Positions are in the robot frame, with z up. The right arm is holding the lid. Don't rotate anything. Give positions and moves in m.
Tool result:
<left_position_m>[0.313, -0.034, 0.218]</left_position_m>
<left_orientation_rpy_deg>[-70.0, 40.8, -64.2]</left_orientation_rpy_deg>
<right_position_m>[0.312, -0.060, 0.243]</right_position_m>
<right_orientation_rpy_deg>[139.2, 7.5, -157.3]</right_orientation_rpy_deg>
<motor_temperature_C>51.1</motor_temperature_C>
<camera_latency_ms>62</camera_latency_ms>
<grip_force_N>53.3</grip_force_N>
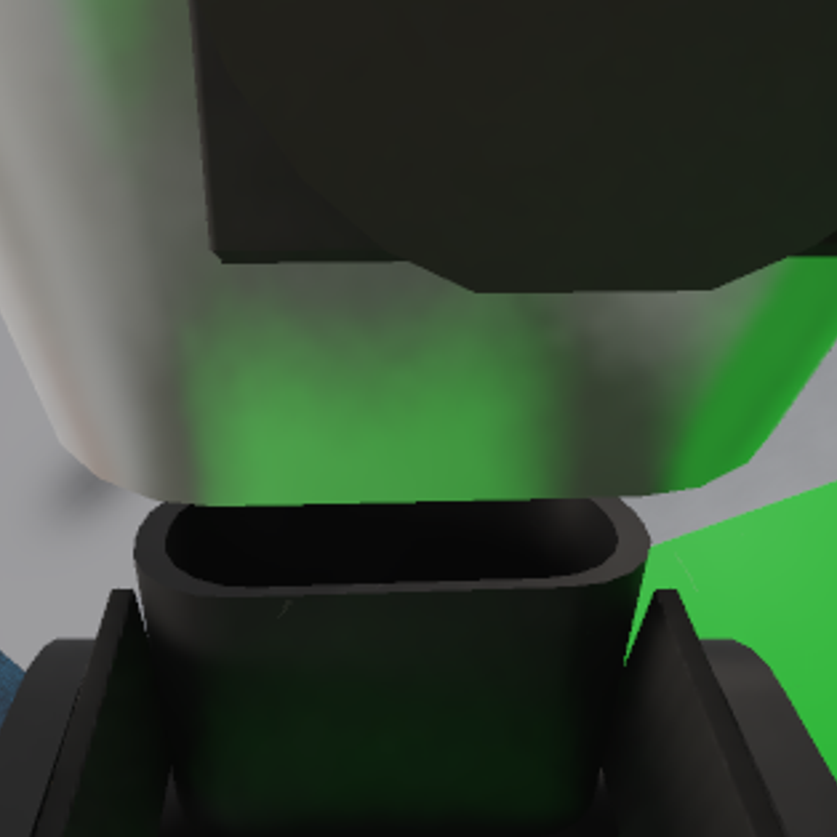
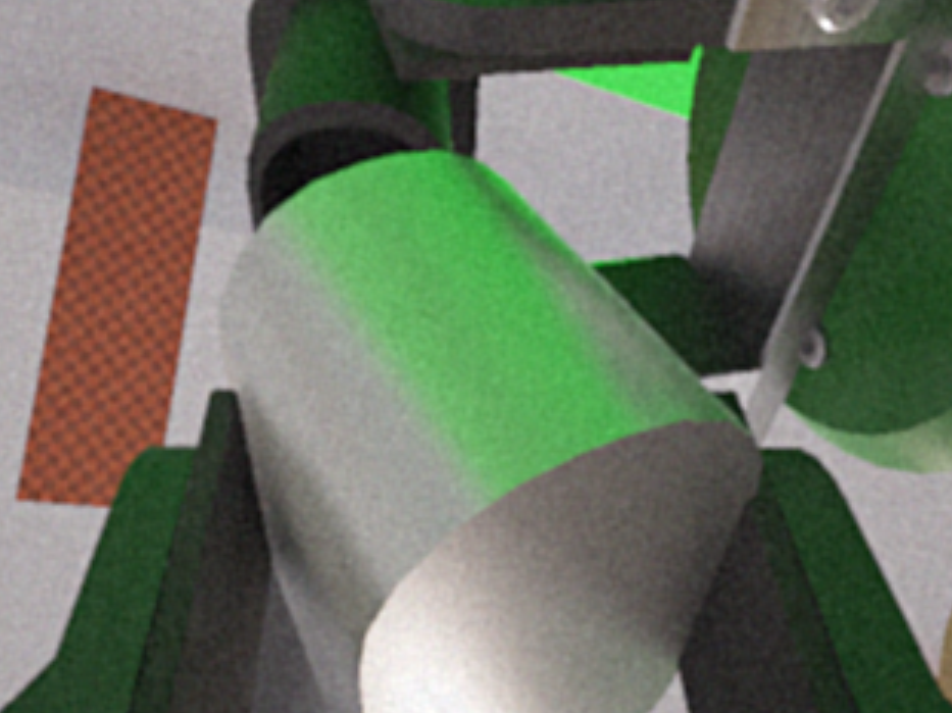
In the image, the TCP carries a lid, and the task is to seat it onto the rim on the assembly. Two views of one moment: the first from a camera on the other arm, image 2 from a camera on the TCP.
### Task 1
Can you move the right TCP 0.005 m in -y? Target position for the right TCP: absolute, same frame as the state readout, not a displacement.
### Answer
[0.312, -0.065, 0.243]
